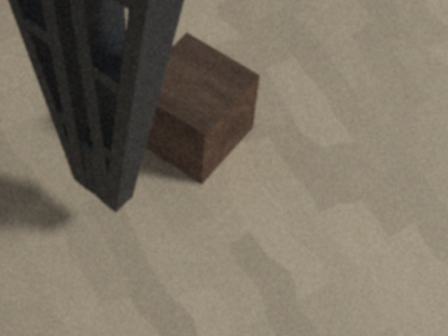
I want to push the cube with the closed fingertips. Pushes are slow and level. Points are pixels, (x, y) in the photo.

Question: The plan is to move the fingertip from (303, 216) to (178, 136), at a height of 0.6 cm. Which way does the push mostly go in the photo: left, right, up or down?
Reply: left

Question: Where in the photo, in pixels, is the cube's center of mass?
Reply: (194, 108)

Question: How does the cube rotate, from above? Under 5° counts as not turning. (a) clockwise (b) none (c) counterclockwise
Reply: a
